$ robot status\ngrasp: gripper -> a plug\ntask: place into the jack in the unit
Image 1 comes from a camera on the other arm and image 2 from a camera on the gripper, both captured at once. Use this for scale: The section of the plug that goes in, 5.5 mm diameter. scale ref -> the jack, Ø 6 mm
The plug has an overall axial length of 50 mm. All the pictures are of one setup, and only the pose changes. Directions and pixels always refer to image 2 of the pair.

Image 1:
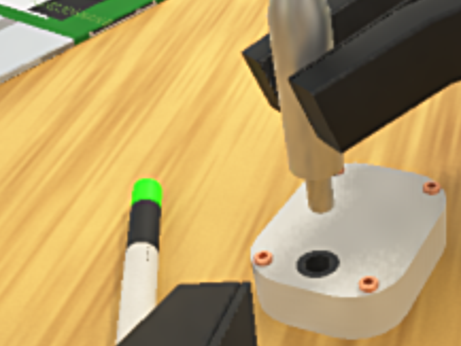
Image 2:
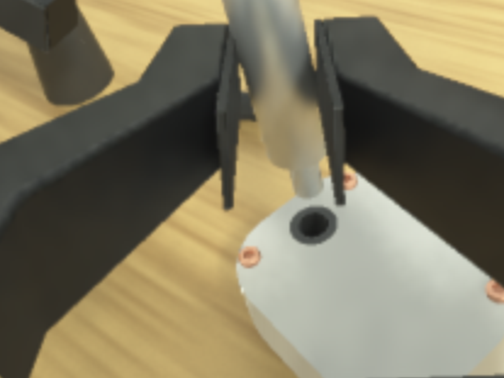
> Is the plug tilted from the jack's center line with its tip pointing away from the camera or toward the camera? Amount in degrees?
0.0°

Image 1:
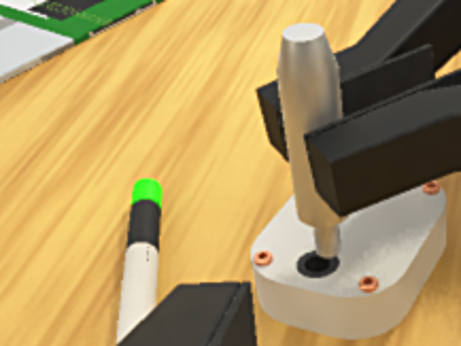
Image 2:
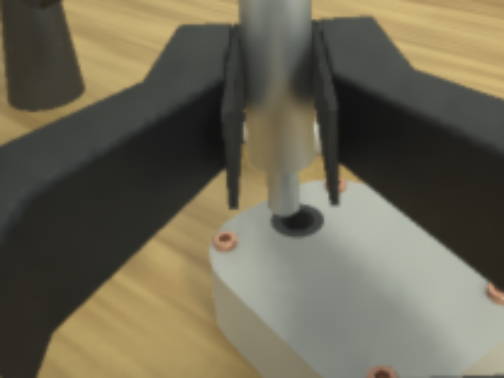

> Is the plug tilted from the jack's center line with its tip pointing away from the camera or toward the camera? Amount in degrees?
0.0°

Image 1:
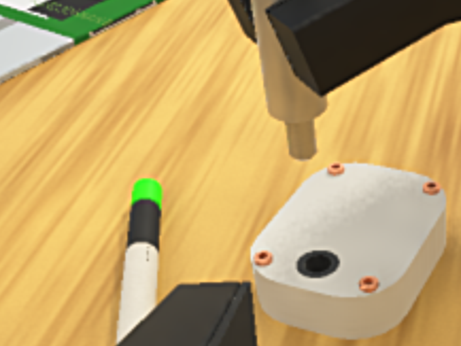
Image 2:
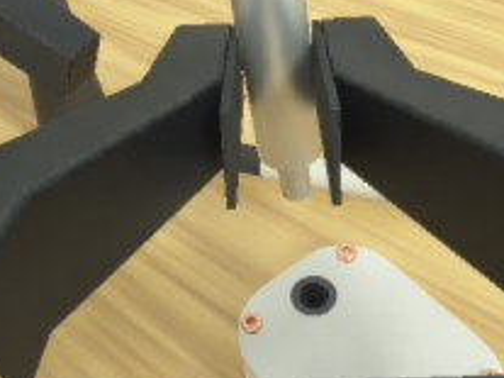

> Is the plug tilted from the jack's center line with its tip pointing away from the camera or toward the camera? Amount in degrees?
0.6° toward

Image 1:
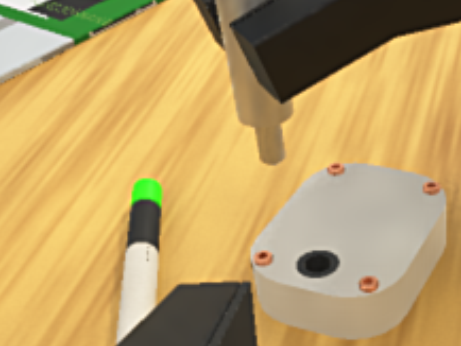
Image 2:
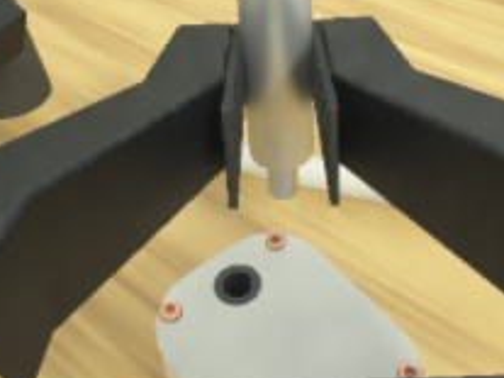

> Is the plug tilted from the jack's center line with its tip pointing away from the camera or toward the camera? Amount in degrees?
0.1° away

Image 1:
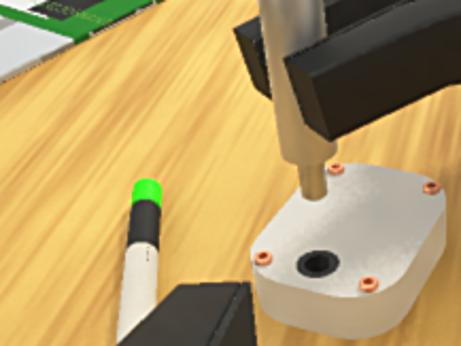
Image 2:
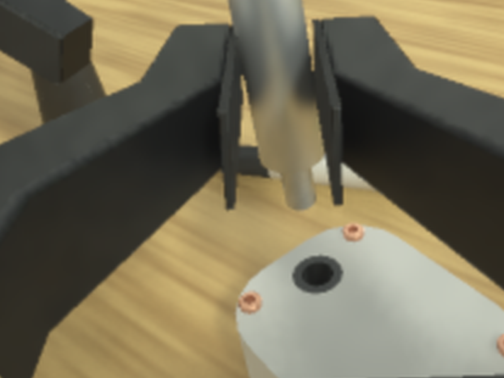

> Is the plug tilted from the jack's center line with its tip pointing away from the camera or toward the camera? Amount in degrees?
0.1° toward
